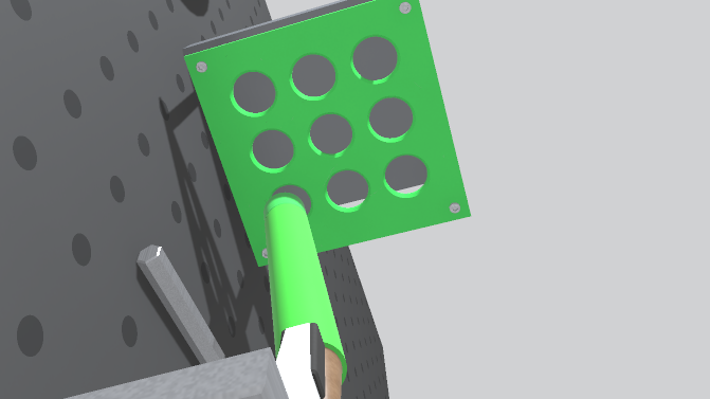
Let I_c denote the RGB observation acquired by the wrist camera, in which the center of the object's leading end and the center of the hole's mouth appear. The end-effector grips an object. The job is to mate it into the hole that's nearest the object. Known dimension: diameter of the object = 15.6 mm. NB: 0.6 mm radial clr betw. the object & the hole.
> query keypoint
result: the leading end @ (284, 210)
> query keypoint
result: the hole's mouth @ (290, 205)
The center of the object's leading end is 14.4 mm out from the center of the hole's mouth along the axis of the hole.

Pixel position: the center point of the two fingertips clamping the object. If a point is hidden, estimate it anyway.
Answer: (315, 375)
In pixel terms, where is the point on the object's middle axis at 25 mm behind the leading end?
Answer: (289, 239)
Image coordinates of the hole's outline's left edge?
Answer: (270, 200)
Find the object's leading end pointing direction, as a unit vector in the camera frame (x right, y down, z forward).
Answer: [-0.12, -0.25, 0.96]
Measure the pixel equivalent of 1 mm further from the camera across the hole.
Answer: 2.3
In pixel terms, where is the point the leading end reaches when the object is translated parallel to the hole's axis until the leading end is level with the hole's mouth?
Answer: (288, 195)
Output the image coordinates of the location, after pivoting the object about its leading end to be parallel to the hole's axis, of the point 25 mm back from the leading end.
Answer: (276, 241)
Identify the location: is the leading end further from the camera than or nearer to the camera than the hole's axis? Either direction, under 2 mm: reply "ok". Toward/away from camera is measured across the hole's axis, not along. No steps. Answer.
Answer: nearer
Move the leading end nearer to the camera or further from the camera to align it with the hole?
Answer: further
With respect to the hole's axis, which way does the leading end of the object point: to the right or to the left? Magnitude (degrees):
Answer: 9 deg left
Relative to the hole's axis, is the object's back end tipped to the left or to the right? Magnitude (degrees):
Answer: 9 deg right
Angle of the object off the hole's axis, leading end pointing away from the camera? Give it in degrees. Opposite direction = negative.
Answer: +4
